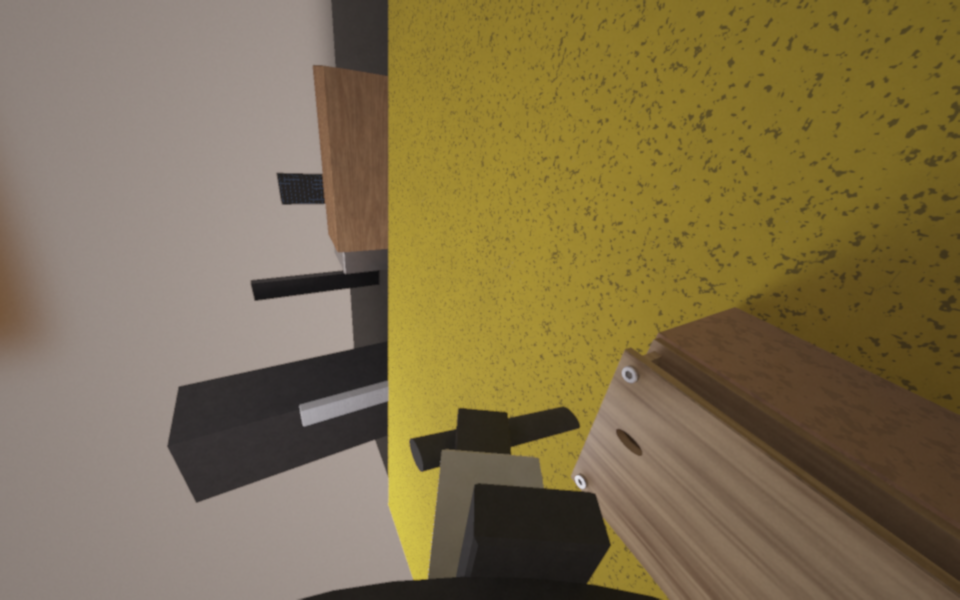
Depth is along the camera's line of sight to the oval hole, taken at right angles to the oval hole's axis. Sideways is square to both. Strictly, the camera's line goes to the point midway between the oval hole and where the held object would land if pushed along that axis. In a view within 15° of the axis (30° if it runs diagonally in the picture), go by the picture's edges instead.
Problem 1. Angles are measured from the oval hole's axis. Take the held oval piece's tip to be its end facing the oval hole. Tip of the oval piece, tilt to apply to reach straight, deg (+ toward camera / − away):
10°
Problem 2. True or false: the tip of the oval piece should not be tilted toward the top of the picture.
False
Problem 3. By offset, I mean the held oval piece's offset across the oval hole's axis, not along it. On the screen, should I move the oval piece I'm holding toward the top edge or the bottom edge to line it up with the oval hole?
bottom
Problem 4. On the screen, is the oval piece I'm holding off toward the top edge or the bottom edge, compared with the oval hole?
top
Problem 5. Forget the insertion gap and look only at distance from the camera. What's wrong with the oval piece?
Too far from the camera.
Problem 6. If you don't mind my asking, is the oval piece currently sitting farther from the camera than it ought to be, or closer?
farther
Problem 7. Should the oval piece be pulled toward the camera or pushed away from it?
pulled
